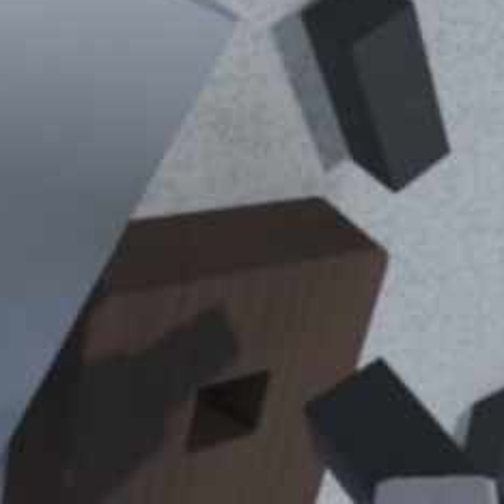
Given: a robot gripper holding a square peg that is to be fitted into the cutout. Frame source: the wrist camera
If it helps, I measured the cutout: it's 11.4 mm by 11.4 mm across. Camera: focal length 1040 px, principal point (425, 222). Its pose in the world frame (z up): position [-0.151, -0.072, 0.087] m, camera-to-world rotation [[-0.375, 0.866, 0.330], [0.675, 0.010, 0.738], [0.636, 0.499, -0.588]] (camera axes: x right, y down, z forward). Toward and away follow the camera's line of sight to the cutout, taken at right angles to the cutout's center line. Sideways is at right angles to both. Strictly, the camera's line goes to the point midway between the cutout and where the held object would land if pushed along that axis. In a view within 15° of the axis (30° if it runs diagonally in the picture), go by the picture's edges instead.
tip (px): (347, 404)
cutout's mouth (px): (228, 412)
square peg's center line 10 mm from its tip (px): (396, 465)
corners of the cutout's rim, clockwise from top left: (199, 389), (271, 370), (255, 434), (184, 456)
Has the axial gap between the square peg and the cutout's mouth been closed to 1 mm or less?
no
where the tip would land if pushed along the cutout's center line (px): (256, 312)
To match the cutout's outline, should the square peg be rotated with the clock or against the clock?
with
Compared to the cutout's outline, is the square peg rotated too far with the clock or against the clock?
against
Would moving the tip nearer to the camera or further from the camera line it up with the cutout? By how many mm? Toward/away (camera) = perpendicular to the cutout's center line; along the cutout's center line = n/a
12 mm further
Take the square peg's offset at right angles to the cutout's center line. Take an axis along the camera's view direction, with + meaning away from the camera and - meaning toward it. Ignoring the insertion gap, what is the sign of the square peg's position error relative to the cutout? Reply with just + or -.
-
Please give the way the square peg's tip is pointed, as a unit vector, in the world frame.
[-0.11, -0.01, -0.99]
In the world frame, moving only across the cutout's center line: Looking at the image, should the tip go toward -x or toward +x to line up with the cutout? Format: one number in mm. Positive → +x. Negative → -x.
+16
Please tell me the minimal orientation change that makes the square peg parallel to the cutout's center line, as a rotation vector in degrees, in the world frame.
[1, -7, 0]
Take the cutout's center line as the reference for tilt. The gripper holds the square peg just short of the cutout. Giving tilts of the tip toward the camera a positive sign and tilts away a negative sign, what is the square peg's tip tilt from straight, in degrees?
+5°
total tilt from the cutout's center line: 7°
